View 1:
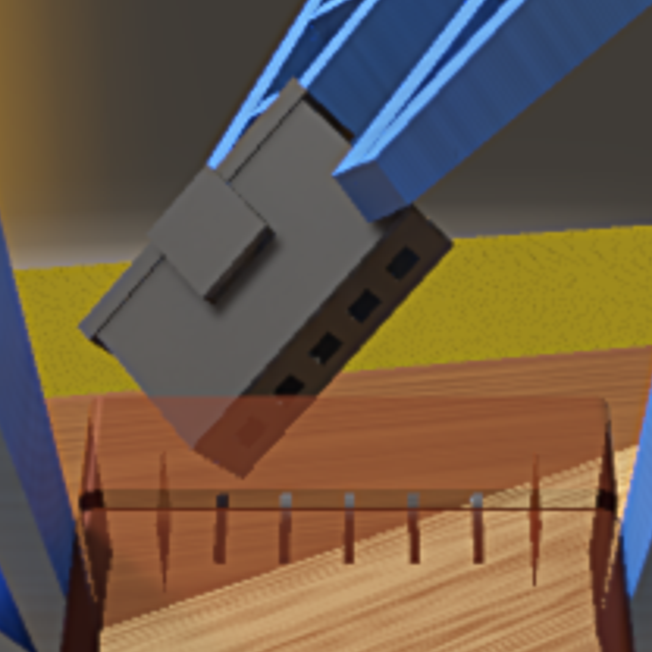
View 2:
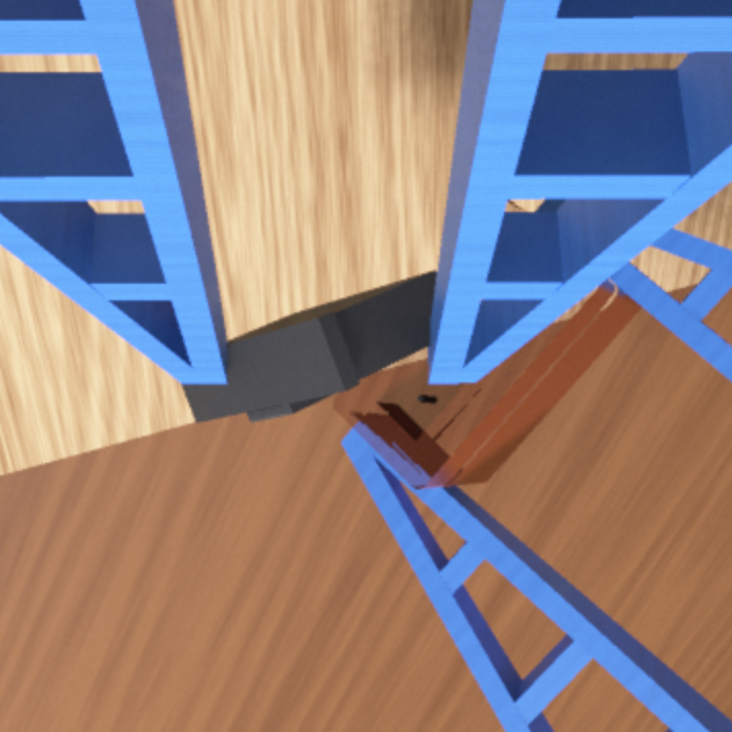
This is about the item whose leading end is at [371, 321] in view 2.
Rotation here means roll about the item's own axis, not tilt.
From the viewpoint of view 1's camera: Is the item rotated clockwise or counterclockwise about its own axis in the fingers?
Clockwise
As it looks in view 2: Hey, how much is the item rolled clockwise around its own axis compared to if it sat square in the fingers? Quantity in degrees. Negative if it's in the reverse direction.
-29
